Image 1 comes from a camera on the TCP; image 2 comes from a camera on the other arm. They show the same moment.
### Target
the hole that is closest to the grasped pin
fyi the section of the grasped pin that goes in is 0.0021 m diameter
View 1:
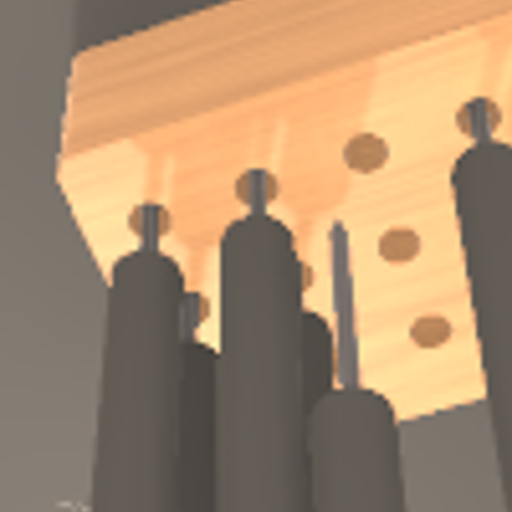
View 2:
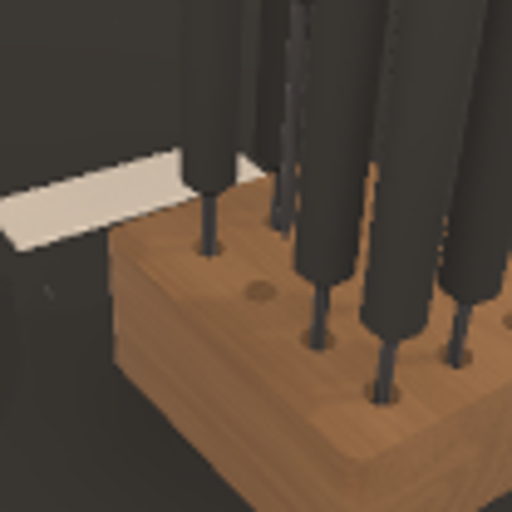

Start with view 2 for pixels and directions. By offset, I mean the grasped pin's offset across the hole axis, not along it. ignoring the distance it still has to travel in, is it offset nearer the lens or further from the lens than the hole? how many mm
nearer the lens, 2.7 mm
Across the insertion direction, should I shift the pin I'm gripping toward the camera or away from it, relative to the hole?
I should shift it away from the camera.
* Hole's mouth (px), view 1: (366, 153)
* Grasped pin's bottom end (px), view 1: (337, 219)
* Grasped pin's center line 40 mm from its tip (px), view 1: (355, 454)
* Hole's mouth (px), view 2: (260, 291)
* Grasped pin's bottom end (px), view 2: (285, 241)
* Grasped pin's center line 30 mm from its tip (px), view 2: (299, 22)
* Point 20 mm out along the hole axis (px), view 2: (266, 166)
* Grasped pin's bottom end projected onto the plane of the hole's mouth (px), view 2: (281, 303)
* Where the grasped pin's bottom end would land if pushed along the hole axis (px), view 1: (333, 169)
